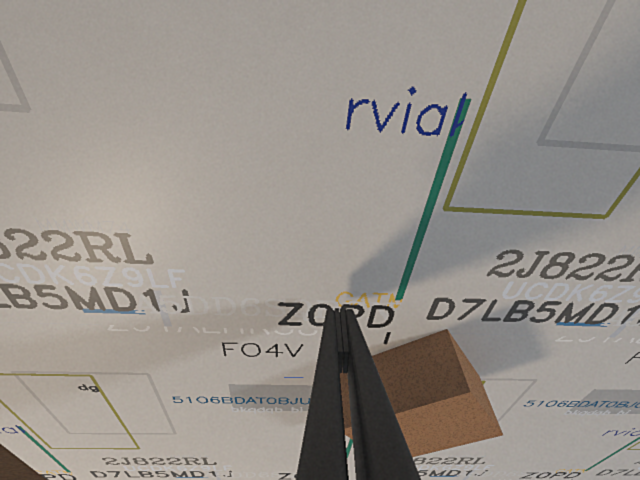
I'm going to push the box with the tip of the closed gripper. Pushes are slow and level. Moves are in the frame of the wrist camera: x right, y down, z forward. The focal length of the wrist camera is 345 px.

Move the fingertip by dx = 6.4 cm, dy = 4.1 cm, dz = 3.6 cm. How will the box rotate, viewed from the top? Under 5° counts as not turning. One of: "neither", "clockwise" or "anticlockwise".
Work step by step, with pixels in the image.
The push goes from (339, 318) to (454, 379).
In the image, it goes mostly right.
The center of mass is at (415, 400). Projected to the push's height, it's at (413, 391).
The push's line passes above the center of mass.
Pushing right, above the center of mass, turns it clockwise.
Answer: clockwise

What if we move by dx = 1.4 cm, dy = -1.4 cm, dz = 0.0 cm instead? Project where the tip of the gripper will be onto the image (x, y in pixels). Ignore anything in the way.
(370, 286)

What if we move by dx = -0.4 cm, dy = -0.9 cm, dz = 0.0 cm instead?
(329, 297)

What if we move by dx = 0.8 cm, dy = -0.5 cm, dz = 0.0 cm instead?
(357, 306)

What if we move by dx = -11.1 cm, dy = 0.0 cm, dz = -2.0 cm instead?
(47, 330)

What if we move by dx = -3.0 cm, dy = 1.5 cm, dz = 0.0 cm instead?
(270, 354)
